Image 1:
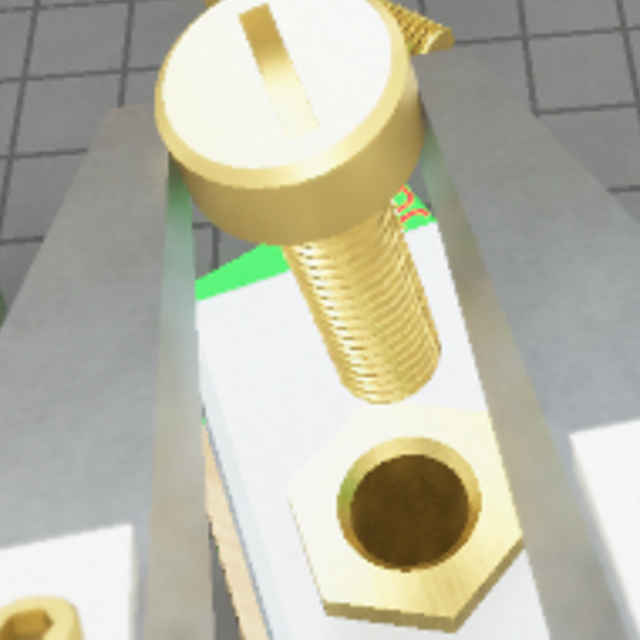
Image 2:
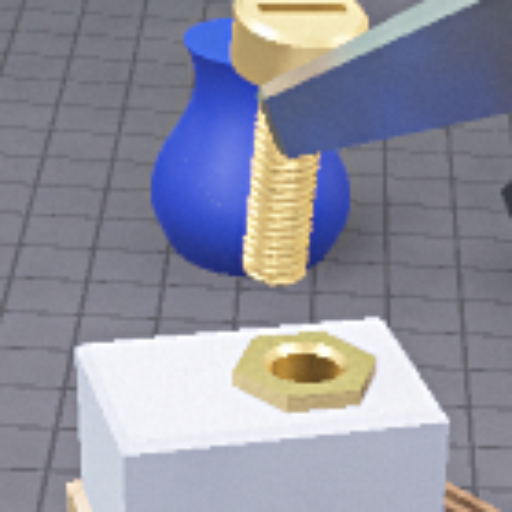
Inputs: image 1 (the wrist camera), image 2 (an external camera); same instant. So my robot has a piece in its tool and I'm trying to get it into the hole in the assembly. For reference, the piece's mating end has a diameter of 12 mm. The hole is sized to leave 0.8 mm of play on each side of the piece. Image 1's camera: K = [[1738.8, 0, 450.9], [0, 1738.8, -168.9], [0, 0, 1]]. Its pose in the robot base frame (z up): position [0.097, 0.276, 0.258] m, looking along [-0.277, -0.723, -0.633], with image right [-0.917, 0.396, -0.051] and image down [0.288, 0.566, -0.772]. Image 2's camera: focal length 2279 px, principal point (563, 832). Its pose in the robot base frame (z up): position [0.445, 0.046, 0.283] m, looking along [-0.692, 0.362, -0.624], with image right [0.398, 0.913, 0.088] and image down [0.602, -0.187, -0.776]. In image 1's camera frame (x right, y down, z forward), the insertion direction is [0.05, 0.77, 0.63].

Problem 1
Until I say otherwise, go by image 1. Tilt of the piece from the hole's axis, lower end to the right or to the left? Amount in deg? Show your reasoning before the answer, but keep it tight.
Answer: Lower end at (389, 355)
50 mm back along its center line: (280, 78)
If it were straight, that would be at (348, 32)
The difference has a component of 72.5 px to the left
At about 11.29 px/mm, that's 72.5 / 11.29 = 6.4 mm
Its rear end leans asin(6.4 / 50) = 7° that way, so its lower end points to the right
=> Right, 7°

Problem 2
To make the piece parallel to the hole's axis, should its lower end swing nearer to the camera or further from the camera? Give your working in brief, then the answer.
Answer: If it were straight, the piece would be seen about 34° from end-on
It's seen about 30° from end-on
Its rear end leans 34 - 30 = 4° nearer to the camera, so its lower end points further from the camera
=> Nearer

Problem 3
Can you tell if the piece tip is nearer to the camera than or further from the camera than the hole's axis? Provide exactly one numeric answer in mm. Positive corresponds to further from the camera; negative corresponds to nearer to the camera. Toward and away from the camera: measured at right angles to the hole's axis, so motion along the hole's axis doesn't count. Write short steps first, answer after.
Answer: Image 1: lower end at (389, 355), hole at (408, 501)
Image 2: lower end at (274, 268), hole at (305, 362)
Let g be the gap along the axis, d the offset away from image 1's camera, and s the offset to the right in image 1
s ≈ -0.1 mm
In image 1 it looks 14.9 mm out along the axis: 0.5 g + 0.87 d = 14.9
In image 2 it looks 16.8 mm out along the axis: 0.89 g - 0.03 d + 0.46 s = 16.8
Solving: g = 19.1 mm, d = 6.1 mm
=> +6.1
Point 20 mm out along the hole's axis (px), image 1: (396, 401)
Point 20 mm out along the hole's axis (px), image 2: (307, 265)
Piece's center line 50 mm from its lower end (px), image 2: (301, 15)
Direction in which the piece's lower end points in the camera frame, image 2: [-0.18, 0.69, 0.70]
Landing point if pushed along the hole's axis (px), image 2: (273, 362)
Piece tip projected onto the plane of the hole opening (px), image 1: (401, 452)
